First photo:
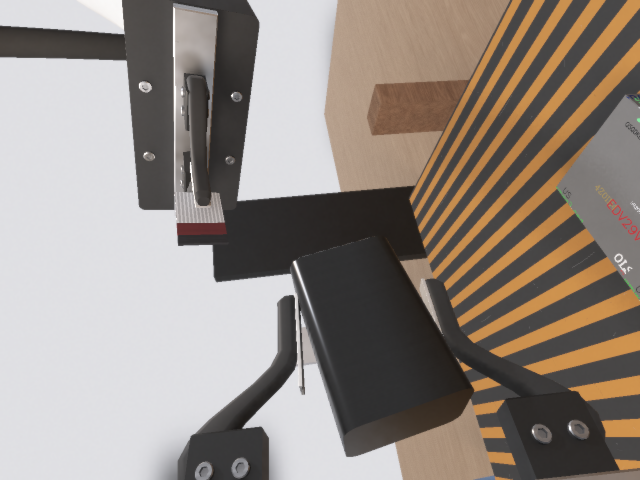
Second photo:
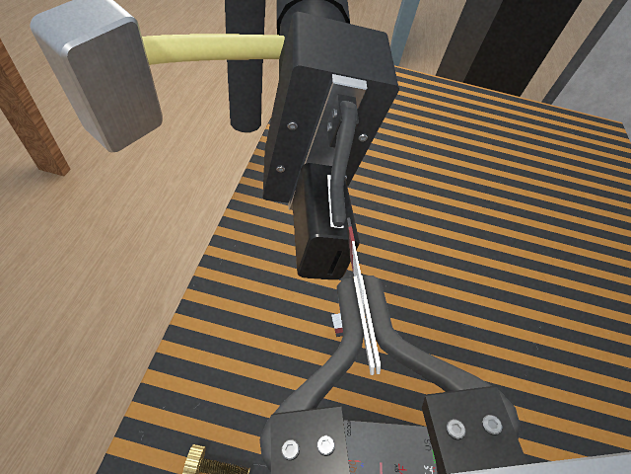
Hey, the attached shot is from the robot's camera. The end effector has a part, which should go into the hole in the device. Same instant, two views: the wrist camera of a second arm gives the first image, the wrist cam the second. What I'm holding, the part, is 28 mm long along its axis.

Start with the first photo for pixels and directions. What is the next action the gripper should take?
Turn the part 20° clockwise, as seen from its tail end. Move the part 42.1 mm to the right and 10.2 mm further from the camera. Then slide it straight in.
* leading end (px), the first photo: [203, 244]
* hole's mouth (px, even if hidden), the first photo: [345, 274]
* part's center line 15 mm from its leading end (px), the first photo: [200, 214]
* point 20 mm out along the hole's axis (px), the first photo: [327, 233]
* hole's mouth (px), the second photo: [335, 263]
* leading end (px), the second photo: [349, 234]
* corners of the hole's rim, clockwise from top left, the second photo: [338, 251], [342, 251], [332, 274], [327, 274]
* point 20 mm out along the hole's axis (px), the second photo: [340, 300]
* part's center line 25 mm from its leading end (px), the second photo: [361, 296]
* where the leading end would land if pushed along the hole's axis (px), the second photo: [340, 192]
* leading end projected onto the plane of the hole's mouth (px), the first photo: [210, 294]
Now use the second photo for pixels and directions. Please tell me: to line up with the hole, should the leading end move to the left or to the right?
left
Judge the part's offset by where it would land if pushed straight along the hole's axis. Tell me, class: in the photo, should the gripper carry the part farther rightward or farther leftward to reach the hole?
It should carry it farther leftward.
